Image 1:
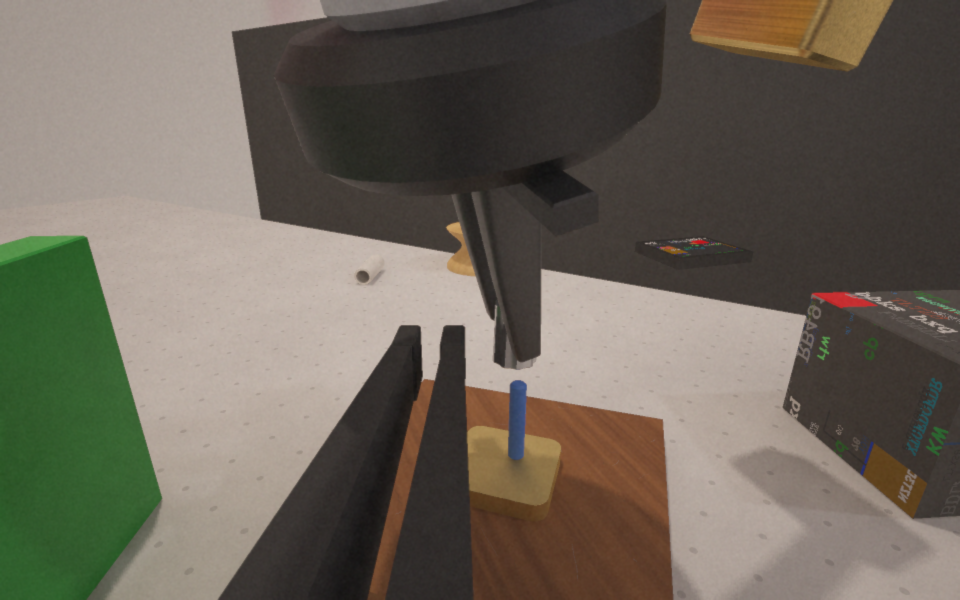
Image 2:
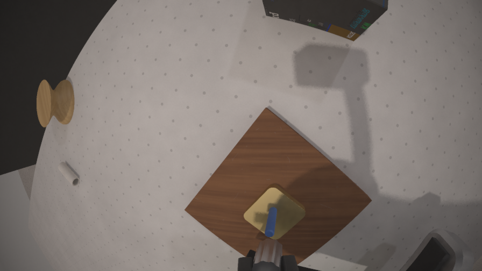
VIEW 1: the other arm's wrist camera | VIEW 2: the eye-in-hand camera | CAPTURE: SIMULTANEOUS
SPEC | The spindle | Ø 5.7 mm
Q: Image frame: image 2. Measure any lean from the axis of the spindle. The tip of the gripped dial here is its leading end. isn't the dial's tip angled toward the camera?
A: no
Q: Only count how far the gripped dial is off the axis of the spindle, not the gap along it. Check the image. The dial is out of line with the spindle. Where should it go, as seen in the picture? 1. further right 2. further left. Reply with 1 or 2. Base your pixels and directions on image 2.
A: 2
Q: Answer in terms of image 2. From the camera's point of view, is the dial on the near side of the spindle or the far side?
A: The far side.
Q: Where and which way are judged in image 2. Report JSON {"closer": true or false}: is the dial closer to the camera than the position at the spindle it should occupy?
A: {"closer": false}
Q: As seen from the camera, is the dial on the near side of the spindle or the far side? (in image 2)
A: far
